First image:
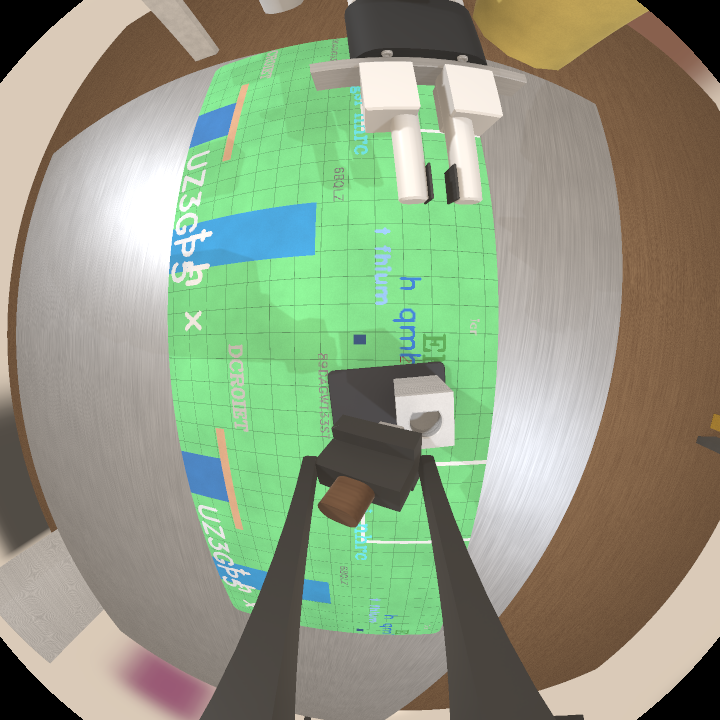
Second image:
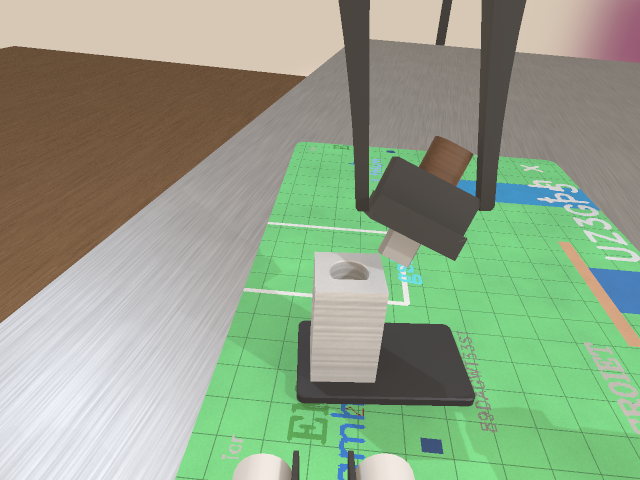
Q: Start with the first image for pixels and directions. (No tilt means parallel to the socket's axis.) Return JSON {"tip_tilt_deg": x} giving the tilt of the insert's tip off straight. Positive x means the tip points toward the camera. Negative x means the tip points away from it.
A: {"tip_tilt_deg": 17}
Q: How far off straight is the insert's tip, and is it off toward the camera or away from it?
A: 17°, toward the camera
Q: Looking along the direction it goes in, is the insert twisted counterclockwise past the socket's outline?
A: No.
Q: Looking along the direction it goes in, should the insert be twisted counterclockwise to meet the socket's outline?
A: Yes.
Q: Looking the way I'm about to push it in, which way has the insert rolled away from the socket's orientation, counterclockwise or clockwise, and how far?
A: Clockwise, 6°.
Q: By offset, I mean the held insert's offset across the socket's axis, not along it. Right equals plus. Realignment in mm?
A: 17 mm
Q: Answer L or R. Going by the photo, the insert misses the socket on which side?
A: L
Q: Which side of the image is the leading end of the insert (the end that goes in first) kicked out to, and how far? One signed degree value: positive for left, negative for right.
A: -27°
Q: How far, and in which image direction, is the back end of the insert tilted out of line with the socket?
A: 27° to the left
